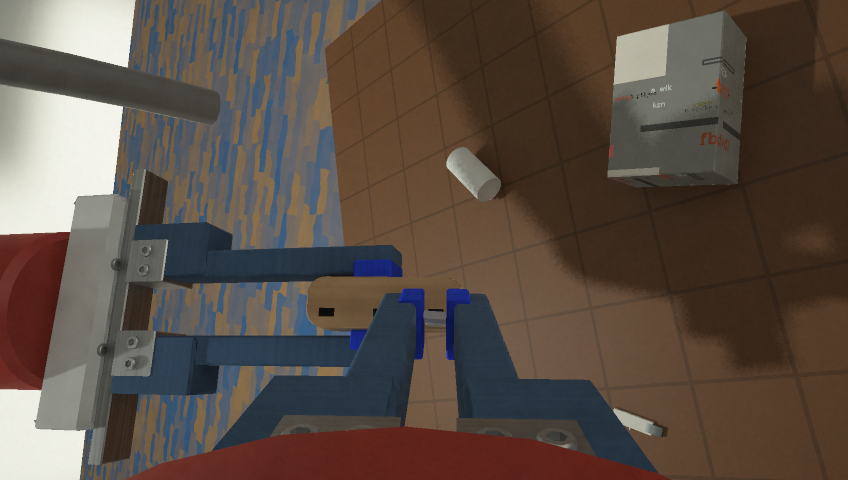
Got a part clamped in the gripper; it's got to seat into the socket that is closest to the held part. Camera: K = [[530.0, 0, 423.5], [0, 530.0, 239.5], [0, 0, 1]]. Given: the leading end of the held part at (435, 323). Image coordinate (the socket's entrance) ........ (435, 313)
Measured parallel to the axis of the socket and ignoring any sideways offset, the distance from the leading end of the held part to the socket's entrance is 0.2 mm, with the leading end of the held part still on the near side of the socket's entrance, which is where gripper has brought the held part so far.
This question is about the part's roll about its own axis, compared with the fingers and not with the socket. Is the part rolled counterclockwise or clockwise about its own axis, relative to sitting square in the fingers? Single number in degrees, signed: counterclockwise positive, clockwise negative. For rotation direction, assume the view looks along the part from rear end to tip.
-3.9
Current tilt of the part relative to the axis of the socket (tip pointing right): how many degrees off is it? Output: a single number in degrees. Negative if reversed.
0.0
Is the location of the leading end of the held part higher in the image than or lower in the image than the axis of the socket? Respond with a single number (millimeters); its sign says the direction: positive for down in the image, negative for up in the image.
4
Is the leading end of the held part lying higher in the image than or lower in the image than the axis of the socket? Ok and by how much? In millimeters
lower, 4 mm
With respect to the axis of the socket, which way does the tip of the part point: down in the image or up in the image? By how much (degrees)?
down, 0.4°
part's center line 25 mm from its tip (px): (435, 315)
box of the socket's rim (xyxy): [427, 308, 443, 317]
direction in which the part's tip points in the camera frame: [0.03, 0.25, 0.97]
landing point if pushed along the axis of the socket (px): (435, 323)
